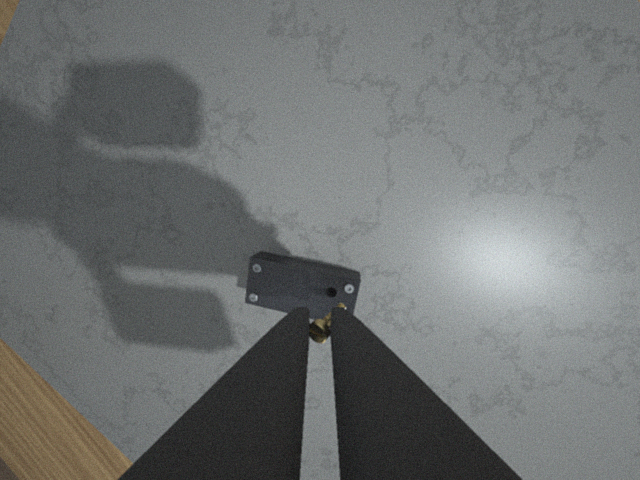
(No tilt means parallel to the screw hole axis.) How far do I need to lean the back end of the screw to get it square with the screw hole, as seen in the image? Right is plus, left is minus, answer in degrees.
21°
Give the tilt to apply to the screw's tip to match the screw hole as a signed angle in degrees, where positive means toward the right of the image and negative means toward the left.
-21°
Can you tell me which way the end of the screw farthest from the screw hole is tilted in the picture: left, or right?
Left
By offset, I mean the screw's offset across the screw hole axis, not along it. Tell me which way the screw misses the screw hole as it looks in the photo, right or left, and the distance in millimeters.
Right, 7 millimeters
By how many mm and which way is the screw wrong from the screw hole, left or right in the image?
7 mm right
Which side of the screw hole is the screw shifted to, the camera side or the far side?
The far side, 2 mm.
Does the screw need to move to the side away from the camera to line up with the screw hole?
No
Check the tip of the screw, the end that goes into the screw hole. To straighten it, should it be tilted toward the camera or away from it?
Away from it
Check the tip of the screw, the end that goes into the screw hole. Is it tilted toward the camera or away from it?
Toward the camera
